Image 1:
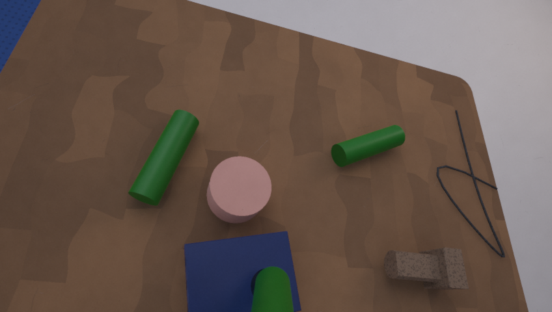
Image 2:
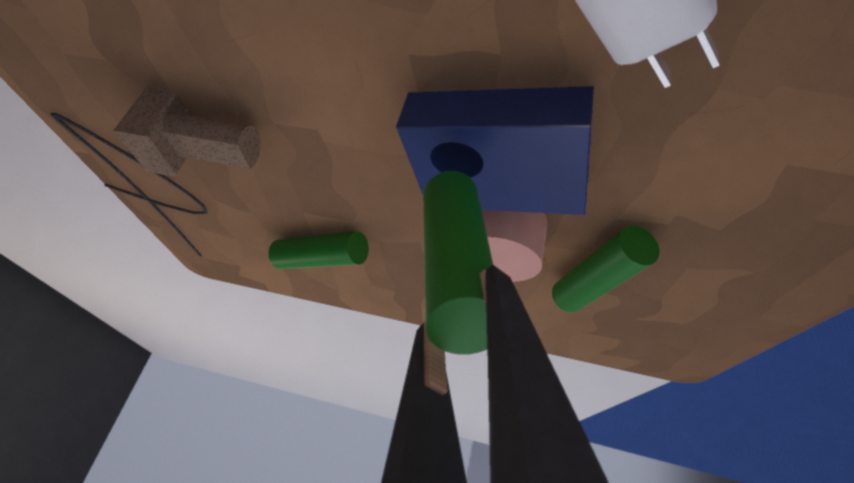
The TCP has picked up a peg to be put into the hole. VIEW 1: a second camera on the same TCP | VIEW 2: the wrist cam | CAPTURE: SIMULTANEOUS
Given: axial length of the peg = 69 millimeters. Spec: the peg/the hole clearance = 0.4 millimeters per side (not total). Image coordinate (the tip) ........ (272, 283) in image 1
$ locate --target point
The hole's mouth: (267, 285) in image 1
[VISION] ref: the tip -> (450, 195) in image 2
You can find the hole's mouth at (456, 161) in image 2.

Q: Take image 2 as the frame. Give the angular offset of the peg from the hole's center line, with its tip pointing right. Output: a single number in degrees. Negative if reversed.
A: -10
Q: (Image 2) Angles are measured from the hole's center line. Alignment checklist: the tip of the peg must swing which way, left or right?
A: right
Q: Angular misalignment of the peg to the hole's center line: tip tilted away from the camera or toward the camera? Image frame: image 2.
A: Away
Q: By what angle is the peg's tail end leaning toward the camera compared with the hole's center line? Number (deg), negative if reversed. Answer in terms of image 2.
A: 27
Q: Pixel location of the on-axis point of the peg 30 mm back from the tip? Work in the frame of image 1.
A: (272, 308)
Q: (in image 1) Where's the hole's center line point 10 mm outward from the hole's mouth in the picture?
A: (271, 285)
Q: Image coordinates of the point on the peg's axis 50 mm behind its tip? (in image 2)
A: (460, 280)
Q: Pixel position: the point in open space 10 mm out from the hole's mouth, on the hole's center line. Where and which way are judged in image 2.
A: (451, 181)
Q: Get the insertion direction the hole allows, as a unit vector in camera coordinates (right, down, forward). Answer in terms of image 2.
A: [0.23, -0.84, 0.49]
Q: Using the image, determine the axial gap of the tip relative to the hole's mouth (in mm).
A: 16.3 mm
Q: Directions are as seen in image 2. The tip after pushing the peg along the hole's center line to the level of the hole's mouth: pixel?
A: (458, 162)
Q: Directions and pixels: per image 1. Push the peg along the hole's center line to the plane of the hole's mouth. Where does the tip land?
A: (265, 284)
